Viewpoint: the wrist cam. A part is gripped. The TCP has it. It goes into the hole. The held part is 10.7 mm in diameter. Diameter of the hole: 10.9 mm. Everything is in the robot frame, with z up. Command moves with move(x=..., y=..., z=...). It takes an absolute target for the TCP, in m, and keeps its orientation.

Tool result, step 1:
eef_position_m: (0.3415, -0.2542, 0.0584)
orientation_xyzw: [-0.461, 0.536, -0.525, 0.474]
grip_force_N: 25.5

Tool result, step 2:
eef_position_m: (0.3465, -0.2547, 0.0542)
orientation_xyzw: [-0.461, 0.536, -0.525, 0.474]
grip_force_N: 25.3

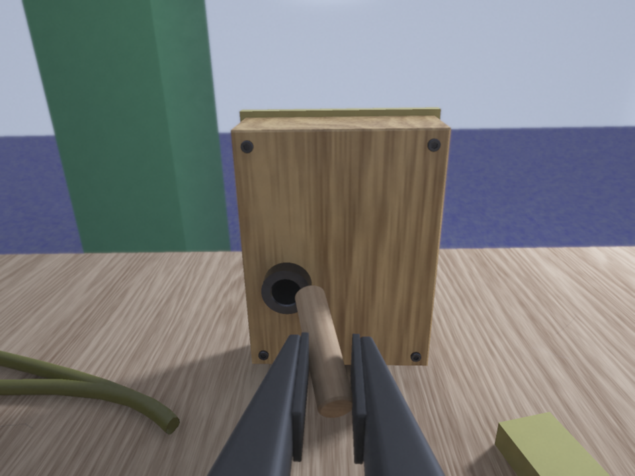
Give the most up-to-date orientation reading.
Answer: [-0.461, 0.536, -0.525, 0.474]

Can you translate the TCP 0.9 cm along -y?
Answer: move(x=0.3465, y=-0.2637, z=0.0542)

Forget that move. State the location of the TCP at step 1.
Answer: (0.3415, -0.2542, 0.0584)
